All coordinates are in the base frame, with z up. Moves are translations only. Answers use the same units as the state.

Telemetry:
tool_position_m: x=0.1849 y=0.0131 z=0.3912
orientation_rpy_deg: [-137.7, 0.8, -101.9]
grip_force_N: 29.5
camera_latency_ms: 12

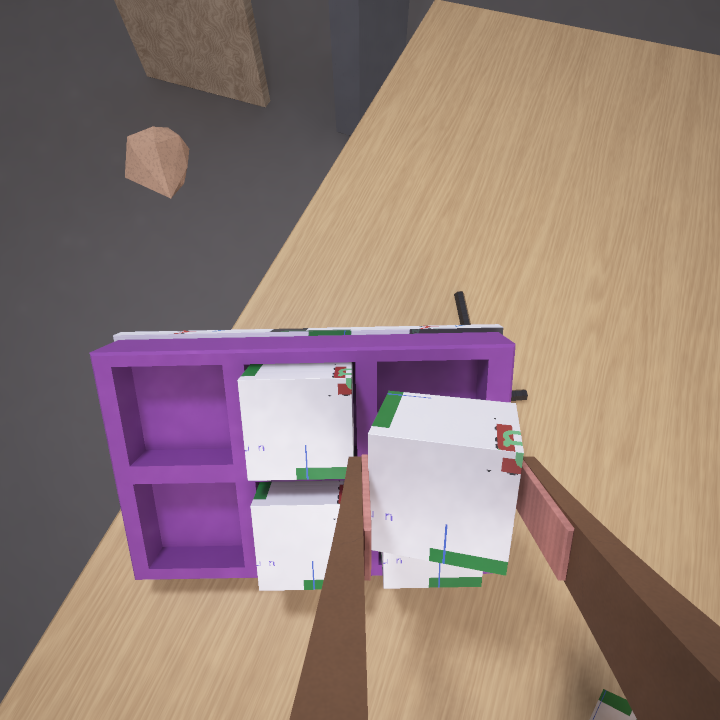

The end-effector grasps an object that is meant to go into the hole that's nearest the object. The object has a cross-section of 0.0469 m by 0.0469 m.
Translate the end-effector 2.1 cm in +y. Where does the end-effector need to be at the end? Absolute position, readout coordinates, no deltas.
x=0.1849 y=0.0341 z=0.3912
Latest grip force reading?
29.5 N
